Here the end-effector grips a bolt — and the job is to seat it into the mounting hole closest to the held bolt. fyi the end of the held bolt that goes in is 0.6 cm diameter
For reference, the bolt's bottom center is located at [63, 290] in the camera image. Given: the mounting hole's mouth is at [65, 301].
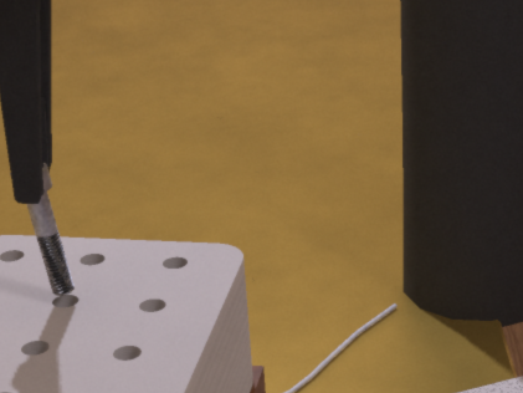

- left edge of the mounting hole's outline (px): [52, 303]
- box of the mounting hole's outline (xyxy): [52, 294, 78, 307]
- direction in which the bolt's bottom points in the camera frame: [0.14, 0.80, 0.58]
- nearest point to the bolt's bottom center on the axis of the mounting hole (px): [63, 290]
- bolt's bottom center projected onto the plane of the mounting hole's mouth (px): [65, 301]
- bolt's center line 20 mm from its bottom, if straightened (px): [51, 220]

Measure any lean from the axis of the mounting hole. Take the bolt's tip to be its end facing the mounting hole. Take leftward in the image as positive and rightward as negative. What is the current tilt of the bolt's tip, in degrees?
-6°
